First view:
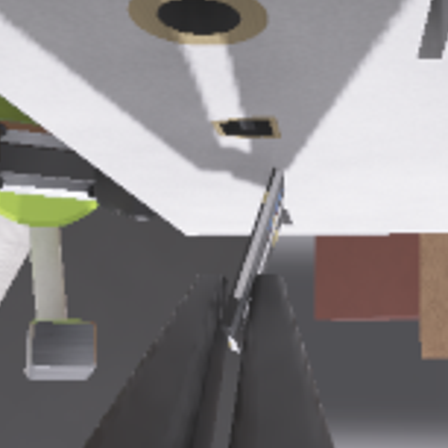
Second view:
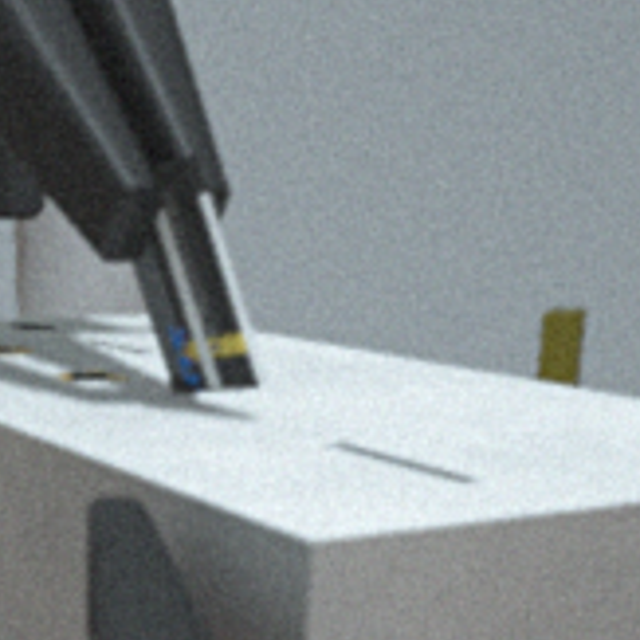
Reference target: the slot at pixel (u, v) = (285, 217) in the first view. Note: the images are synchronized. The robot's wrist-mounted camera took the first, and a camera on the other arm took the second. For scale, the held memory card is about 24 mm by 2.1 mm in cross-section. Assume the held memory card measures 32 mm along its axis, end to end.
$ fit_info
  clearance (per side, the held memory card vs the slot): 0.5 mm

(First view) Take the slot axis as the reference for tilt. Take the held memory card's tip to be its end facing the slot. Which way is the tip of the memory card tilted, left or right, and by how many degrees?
Right, 17 degrees

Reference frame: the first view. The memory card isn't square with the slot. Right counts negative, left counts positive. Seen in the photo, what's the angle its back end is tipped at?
17°

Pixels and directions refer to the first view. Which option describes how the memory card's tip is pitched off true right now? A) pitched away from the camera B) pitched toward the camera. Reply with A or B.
A

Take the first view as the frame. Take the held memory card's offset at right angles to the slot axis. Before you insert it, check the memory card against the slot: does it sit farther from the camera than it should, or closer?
Closer

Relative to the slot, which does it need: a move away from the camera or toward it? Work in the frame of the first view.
away

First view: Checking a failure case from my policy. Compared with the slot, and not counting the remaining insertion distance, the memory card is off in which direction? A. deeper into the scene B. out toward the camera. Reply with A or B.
B

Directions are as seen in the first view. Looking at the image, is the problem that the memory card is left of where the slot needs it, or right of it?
It's left of it.

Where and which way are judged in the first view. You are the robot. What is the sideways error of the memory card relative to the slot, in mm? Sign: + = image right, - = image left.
-1.4 mm

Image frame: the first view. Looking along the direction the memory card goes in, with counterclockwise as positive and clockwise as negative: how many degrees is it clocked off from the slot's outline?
-3°
